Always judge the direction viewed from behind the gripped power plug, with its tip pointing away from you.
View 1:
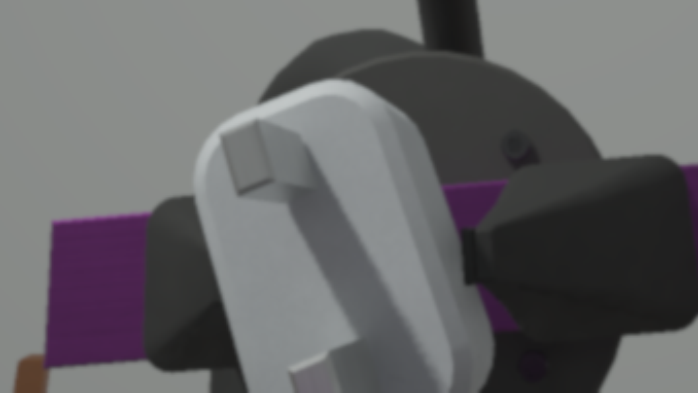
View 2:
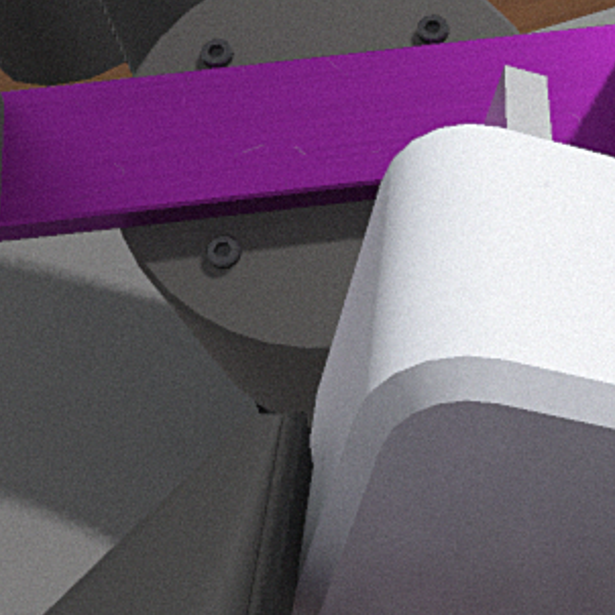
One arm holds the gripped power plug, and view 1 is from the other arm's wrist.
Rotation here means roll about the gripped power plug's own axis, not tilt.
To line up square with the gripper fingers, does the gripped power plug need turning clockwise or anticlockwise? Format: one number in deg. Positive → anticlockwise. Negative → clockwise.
17
